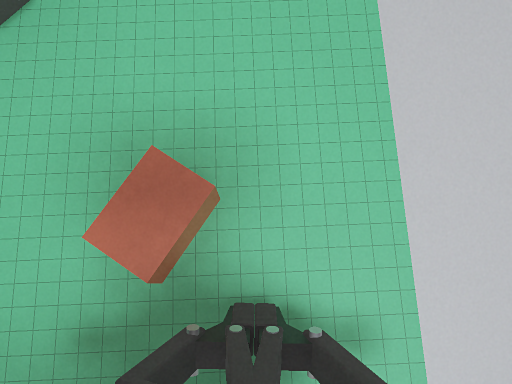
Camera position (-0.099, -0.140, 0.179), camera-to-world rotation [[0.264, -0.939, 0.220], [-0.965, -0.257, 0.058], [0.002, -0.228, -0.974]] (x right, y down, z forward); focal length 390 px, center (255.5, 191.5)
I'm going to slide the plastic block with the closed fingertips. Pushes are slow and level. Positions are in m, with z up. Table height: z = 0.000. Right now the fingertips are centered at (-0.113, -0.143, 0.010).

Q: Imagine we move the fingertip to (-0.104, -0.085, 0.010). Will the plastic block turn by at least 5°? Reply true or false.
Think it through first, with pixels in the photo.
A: The push goes from (254, 317) to (128, 259).
In the photo, it goes mostly left.
The center of mass is at (157, 216).
The push's line passes below the center of mass.
Pushing left, below the center of mass, turns it clockwise.
Answer: true
